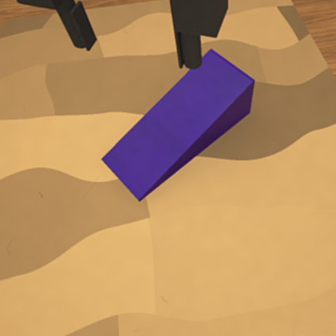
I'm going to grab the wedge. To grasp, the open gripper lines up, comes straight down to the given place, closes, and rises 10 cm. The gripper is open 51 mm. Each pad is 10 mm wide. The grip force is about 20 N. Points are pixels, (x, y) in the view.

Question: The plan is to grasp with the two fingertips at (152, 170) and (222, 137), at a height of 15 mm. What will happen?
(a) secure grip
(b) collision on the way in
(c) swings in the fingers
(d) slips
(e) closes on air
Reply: d
